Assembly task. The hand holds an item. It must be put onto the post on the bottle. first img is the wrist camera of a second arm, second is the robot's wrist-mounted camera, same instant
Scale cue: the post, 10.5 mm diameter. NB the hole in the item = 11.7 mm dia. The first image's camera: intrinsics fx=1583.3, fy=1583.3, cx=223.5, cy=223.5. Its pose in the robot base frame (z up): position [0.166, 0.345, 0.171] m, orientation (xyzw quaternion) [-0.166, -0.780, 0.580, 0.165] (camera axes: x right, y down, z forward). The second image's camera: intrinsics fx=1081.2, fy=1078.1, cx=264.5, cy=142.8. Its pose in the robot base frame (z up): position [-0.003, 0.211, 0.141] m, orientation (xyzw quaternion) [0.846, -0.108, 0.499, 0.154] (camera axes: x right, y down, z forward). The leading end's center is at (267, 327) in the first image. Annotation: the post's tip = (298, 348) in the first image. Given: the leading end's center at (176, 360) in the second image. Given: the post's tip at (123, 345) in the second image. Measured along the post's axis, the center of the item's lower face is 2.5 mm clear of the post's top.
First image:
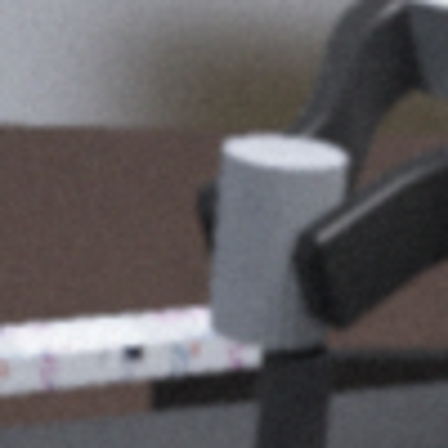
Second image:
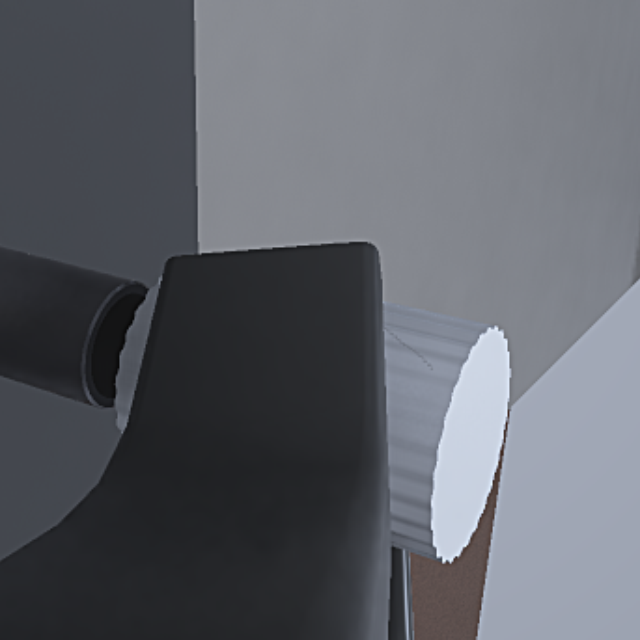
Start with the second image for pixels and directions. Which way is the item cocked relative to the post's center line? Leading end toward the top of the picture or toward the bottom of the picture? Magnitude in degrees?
1° down

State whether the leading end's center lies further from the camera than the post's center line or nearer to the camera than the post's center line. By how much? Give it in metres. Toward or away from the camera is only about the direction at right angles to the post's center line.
0.0046 m further

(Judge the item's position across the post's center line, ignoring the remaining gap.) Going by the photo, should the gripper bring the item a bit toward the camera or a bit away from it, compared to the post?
A bit toward the camera, 4.6 mm.

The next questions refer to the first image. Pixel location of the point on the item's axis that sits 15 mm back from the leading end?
(277, 226)

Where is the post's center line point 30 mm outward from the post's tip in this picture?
(315, 140)

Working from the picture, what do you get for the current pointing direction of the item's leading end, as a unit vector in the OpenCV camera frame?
[-0.08, 0.95, 0.29]

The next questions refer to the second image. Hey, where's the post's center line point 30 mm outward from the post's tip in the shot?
(486, 451)

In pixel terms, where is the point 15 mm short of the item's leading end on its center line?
(340, 405)

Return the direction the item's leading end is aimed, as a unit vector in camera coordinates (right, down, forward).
[-0.87, -0.14, 0.47]

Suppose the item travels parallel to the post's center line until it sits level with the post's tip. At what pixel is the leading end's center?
(151, 353)

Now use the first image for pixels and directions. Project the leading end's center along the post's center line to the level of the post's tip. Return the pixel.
(266, 344)

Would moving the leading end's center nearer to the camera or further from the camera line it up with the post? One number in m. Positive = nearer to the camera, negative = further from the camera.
+0.0006

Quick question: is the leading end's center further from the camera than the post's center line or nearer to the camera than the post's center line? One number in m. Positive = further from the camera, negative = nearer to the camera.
+0.0006
